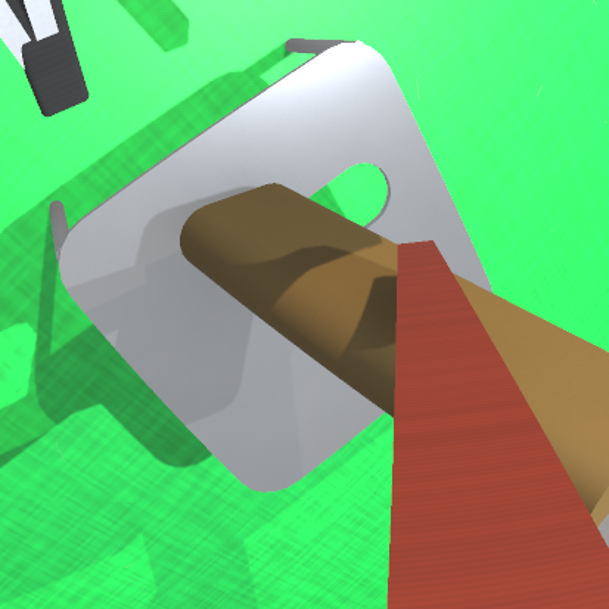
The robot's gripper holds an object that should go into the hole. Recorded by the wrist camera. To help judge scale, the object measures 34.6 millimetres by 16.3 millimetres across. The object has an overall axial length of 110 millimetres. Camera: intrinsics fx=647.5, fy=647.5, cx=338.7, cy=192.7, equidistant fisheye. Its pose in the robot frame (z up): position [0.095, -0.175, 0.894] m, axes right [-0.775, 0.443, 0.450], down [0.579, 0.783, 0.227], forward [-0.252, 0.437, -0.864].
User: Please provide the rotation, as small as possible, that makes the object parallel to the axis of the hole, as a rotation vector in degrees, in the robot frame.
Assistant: [15, 9, 0]
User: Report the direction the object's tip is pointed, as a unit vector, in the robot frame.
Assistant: [0.16, -0.25, -0.95]
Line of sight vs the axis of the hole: 31°
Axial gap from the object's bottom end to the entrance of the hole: 11.8 mm
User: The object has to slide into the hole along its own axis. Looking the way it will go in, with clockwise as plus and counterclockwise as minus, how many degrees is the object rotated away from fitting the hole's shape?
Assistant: +24°
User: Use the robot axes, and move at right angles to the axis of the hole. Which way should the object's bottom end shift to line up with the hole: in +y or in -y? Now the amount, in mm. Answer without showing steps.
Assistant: +y, 21.4 mm
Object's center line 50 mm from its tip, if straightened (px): (323, 295)
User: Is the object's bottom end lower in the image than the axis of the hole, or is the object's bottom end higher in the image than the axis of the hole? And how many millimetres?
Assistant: Higher, 5.2 mm
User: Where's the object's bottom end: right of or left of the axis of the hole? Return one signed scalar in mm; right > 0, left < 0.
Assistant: -34.0
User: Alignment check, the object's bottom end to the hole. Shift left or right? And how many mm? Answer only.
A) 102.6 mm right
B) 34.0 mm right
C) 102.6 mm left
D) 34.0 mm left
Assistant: B
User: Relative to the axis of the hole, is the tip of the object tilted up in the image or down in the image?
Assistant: Up
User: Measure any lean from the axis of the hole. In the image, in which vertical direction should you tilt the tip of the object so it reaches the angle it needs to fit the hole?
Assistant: Down
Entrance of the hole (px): (337, 214)
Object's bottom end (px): (238, 223)
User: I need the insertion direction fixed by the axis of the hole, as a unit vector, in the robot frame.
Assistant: [0.00, 0.00, -1.00]
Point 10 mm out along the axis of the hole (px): (354, 223)
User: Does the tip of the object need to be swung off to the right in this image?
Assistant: Yes.
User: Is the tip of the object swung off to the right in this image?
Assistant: No.
